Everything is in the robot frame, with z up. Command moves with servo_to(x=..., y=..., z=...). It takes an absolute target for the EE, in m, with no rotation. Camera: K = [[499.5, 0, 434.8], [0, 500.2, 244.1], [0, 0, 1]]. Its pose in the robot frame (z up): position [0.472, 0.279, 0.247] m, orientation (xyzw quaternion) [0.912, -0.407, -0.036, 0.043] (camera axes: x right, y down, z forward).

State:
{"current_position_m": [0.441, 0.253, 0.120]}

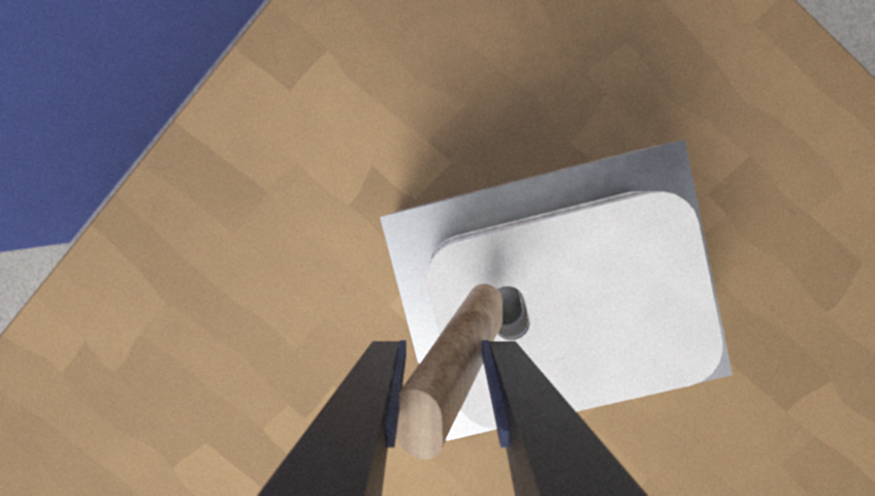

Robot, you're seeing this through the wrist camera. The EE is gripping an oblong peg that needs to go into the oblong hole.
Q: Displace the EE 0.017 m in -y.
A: servo_to(x=0.441, y=0.236, z=0.120)
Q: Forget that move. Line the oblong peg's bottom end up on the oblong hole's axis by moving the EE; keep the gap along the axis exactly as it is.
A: servo_to(x=0.444, y=0.243, z=0.120)
